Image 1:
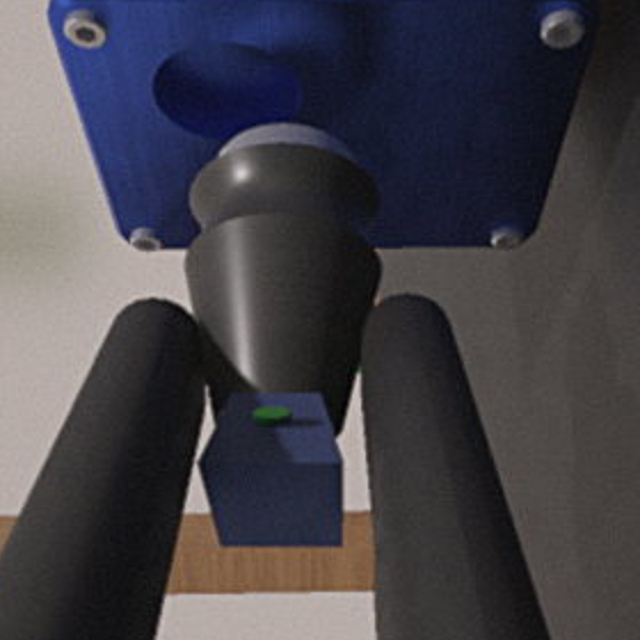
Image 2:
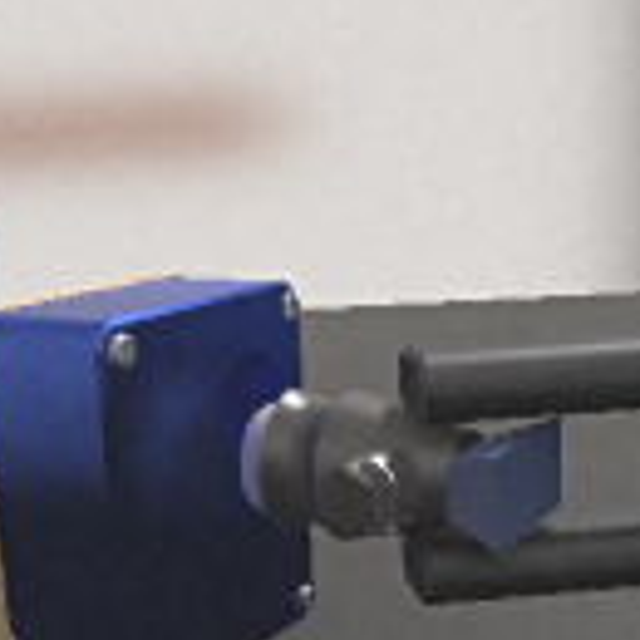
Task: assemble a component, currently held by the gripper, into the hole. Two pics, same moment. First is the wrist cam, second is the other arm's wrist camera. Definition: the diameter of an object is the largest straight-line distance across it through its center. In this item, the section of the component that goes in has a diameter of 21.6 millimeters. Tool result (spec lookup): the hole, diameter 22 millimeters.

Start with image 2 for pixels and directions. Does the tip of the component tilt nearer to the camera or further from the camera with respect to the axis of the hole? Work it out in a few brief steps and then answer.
Tip at (269, 459)
50 mm back along its center line: (509, 480)
If it were straight, that would be at (505, 487)
The difference has a component of 3.8 px further from the camera
At about 2.28 px/mm, that's 3.8 / 2.28 = 1.7 mm
Its back end leans asin(1.7 / 50) = 2° that way, so its tip points nearer to the camera
So: Nearer
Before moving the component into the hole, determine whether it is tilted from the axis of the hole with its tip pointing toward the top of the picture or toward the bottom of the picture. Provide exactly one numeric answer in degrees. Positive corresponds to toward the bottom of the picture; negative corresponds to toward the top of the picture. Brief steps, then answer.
Tip at (269, 459)
50 mm back along its center line: (509, 480)
If it were straight, that would be at (505, 487)
The difference has a component of 6.6 px toward the top of the picture
At about 5.73 px/mm, that's 6.6 / 5.73 = 1.2 mm
Its back end leans asin(1.2 / 50) = 1° that way, so its tip points toward the bottom of the picture
So: 1
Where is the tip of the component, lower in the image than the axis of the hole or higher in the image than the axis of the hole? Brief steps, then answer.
Tip at (269, 459), hole at (253, 405)
Gap along the axis ≈ 8.4 mm
Pushed straight in, it lands at (235, 454)
Its miss has a component of 51.2 px toward the bottom of the picture
Scale that way ≈ 4.99 px/mm
Offset = 51.2 / 4.99 = 10.3 mm
So: Lower
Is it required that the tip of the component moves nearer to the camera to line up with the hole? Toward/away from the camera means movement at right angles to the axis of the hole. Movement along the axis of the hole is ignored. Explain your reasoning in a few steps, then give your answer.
Image 2: tip at (269, 459), hole at (253, 405)
Image 1: tip at (287, 169), hole at (227, 94)
Let g be the gap along the axis, d the offset away from image 2's camera, and s the offset downward in image 2
s ≈ 10.3 mm
In image 2 it looks 4.1 mm out along the axis: 0.82 g + 0.58 d - 0.01 s = 4.1
In image 1 it looks 10.3 mm out along the axis: 0.76 g - 0.64 d + 0.11 s = 10.3
Solving: g = 8.3 mm, d = -4.5 mm
So: No
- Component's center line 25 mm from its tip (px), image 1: (282, 311)
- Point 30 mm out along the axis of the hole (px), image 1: (219, 268)
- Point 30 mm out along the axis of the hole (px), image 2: (382, 417)
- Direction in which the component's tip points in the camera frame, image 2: [-0.85, -0.11, 0.51]
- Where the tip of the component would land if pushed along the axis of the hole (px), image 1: (287, 125)
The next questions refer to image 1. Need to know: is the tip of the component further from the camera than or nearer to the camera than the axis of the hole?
Further
